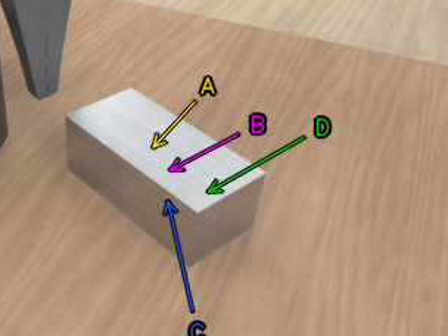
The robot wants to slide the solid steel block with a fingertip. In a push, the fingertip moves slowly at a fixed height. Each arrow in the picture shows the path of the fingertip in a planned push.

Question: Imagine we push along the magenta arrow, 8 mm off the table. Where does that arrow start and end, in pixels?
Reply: From [238, 134] to [170, 170]

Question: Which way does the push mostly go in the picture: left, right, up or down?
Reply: left

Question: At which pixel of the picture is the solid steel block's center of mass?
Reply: [157, 170]

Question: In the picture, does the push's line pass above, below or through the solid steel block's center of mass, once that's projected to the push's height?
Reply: Through it

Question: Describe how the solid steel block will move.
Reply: It slides along with almost no turn.
